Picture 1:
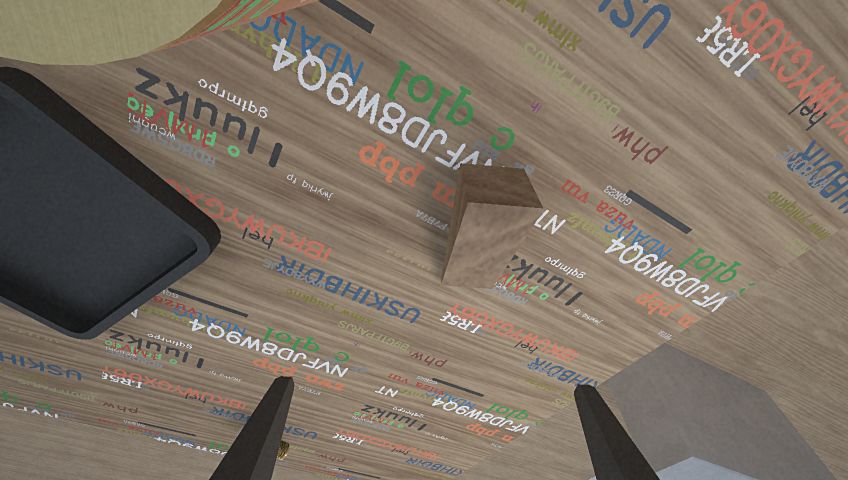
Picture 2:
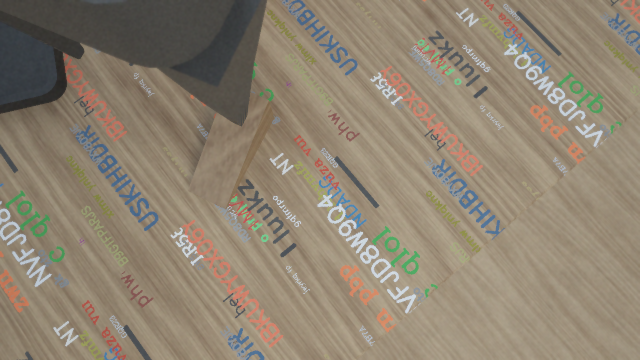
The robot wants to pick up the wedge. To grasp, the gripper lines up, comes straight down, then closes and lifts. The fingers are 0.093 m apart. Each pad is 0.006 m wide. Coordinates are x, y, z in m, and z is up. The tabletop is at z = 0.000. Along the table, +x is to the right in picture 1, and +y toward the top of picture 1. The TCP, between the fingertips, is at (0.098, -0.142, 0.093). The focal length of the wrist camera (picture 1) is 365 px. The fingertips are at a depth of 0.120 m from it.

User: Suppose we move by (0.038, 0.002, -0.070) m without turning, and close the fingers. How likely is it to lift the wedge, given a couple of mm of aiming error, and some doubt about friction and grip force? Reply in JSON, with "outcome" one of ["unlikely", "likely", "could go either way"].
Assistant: {"outcome": "could go either way"}

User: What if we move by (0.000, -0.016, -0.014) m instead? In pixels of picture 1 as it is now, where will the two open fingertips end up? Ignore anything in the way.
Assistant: (313, 371) and (553, 377)

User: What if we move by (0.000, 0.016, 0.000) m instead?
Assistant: (281, 349) and (589, 357)
